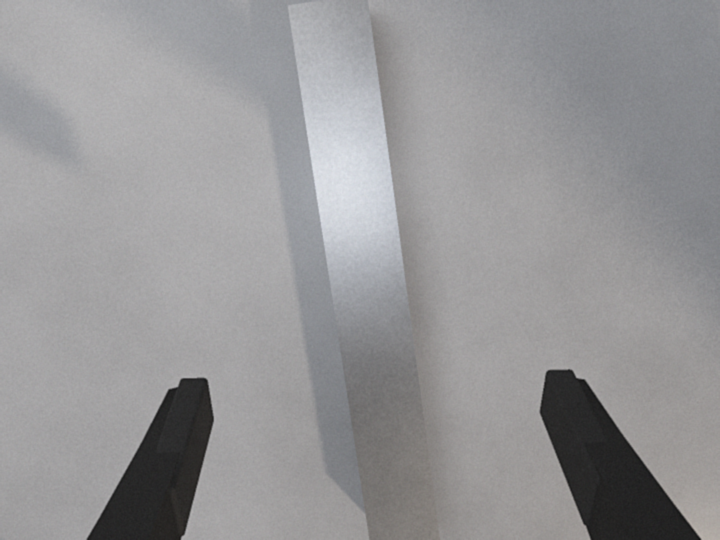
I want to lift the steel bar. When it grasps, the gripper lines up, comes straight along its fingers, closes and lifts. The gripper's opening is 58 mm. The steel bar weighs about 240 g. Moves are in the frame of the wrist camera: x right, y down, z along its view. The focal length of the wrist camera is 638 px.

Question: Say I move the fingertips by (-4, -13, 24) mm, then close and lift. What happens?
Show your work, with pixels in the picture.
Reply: Open fingertips: (221, 314) and (493, 308)
Their height above the table: 23 mm
Way in: clear.
Between the pads: nothing. They close 8 mm short of it.
Answer: The fingers miss it, and close on air.

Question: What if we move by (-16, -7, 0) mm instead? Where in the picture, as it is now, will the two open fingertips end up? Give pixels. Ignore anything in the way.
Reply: (117, 356) and (448, 348)

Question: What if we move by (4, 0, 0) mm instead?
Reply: (235, 398) and (565, 391)

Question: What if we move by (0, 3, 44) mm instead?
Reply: (253, 376) and (490, 370)
